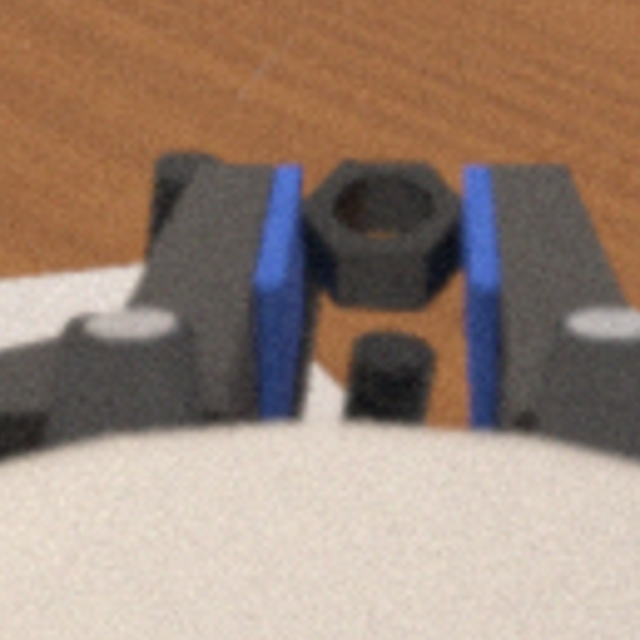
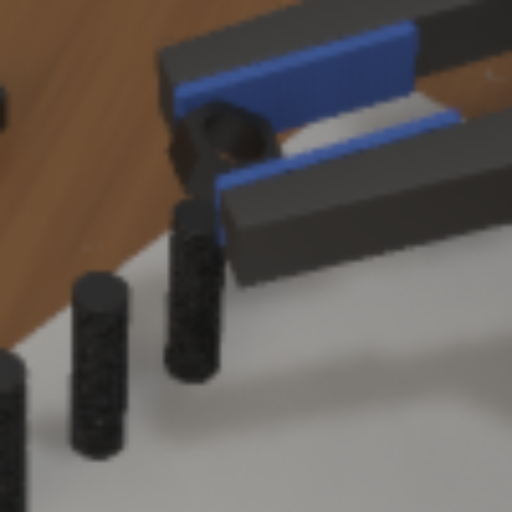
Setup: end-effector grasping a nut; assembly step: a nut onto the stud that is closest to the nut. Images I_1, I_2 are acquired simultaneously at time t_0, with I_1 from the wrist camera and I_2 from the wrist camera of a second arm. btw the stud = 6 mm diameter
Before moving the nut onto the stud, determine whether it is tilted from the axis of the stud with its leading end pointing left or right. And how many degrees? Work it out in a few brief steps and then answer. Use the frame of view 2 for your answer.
Leading end at (217, 174)
10 mm back along its center line: (250, 101)
If it were straight, that would be at (221, 94)
The difference has a component of 29.3 px right
At about 10.28 px/mm, that's 29.3 / 10.28 = 2.9 mm
Its tail end leans asin(2.9 / 10) = 17° that way, so its leading end points left
=> left, 17°

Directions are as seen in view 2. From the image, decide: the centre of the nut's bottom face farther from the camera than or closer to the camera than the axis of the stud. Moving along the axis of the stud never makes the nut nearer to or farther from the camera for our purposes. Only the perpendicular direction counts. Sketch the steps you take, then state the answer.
View 2: leading end at (217, 174), stud at (199, 213)
View 1: leading end at (383, 266), stud at (395, 347)
Let g be the gap along the axis, d the offset away from view 2's camera, and s the offset to the right in view 2
s ≈ 1.5 mm
In view 2 it looks 4.0 mm out along the axis: 0.76 g + 0.65 d = 4.0
In view 1 it looks -1.6 mm across the axis (right is positive): 0.95 d - 0.32 s = -1.6
Solving: g = 6.3 mm, d = -1.2 mm
=> closer

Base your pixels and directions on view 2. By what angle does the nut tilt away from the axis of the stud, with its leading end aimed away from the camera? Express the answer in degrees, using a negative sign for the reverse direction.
2
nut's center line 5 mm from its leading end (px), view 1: (382, 206)
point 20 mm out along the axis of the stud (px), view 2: (208, 54)
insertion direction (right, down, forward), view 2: [-0.07, 0.64, 0.77]
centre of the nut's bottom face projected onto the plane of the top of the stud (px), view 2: (214, 222)
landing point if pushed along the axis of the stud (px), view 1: (370, 351)
